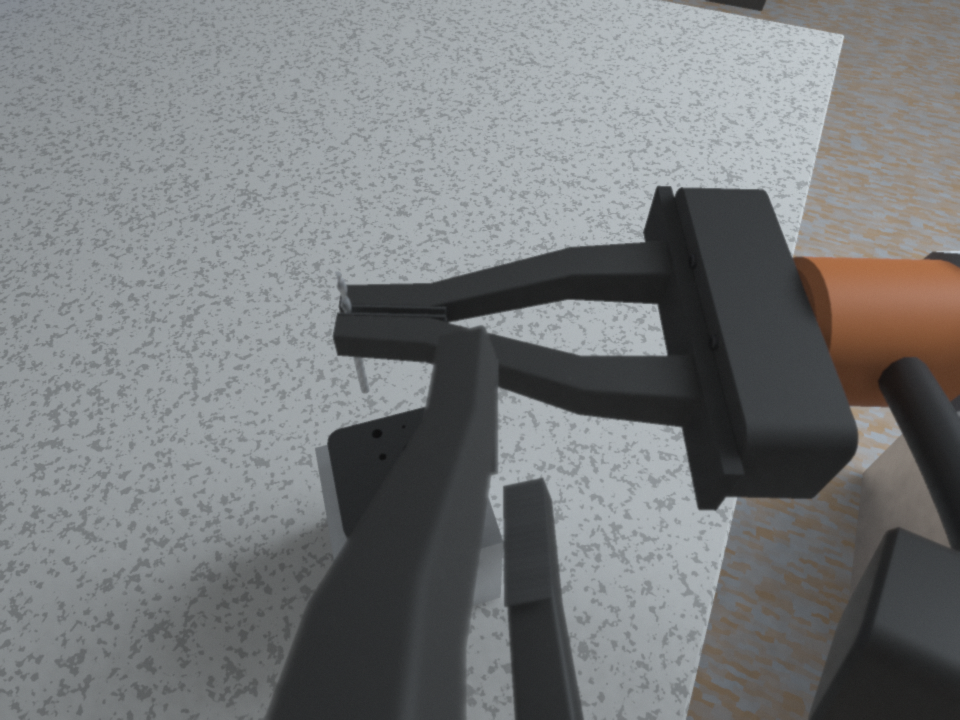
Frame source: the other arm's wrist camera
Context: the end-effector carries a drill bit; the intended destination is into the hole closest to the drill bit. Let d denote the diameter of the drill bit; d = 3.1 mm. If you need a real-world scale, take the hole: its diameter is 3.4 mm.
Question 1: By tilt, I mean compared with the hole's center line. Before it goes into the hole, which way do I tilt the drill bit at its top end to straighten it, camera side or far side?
Camera side
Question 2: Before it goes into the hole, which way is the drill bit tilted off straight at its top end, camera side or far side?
Far side
